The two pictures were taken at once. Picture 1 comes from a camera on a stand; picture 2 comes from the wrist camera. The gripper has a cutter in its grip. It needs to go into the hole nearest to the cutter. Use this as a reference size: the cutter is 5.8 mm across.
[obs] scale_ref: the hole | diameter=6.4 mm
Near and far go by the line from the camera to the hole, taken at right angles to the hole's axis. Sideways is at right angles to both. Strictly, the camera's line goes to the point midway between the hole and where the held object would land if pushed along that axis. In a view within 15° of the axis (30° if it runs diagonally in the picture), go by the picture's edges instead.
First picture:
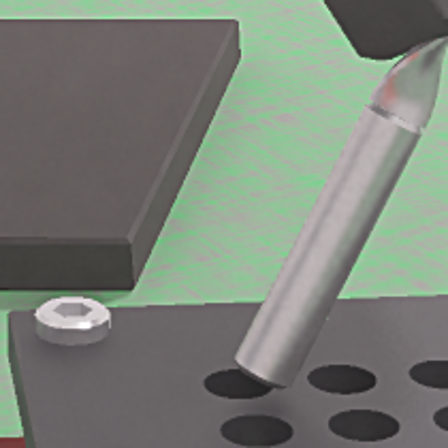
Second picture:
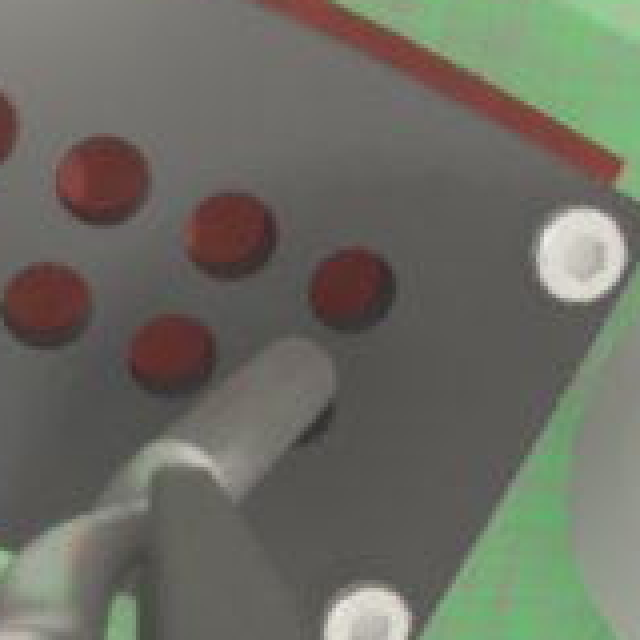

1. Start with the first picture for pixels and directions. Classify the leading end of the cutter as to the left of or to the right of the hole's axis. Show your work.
Leading end at (260, 376), hole at (238, 384)
Gap along the axis ≈ 2.0 mm
Pushed straight in, it lands at (259, 396)
Its miss has a component of 21.3 px right
Scale that way ≈ 11.09 px/mm
Offset = 21.3 / 11.09 = 1.9 mm
Final answer: Right

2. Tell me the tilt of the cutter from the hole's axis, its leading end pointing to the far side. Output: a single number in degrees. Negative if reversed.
-12

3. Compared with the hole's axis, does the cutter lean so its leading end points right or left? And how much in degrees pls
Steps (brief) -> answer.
Leading end at (260, 376)
30 mm back along its center line: (413, 82)
If it were straight, that would be at (275, 60)
The difference has a component of 140.7 px right
At about 11.42 px/mm, that's 140.7 / 11.42 = 12.3 mm
Its back end leans asin(12.3 / 30) = 24° that way, so its leading end points left
Final answer: Left, 24°

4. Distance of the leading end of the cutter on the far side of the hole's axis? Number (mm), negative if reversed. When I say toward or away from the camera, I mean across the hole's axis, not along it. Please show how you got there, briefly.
The first picture: leading end at (260, 376), hole at (238, 384)
The second picture: leading end at (298, 375), hole at (291, 407)
Let g be the gap along the axis, d the offset away from the first picture's camera, and s the offset to the right in the first picture
s ≈ 1.9 mm
In the first picture it looks 0.7 mm out along the axis: 0.9 g + 0.43 d = 0.7
In the second picture it looks 1.5 mm across the axis (right is positive): -0.9 d - 0.43 s = 1.5
Solving: g = 2.0 mm, d = -2.6 mm
Final answer: -2.6

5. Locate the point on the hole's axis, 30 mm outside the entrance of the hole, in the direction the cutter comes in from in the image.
(253, 72)

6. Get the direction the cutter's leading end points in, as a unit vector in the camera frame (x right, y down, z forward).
[-0.46, 0.88, 0.06]

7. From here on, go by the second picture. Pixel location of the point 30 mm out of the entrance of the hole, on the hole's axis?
(398, 612)

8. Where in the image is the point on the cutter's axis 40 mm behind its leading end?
(73, 589)

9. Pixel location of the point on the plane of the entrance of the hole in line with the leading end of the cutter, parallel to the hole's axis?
(292, 365)

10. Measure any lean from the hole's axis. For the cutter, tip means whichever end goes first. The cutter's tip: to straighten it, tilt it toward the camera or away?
Toward, by 18°.

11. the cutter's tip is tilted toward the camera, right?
no
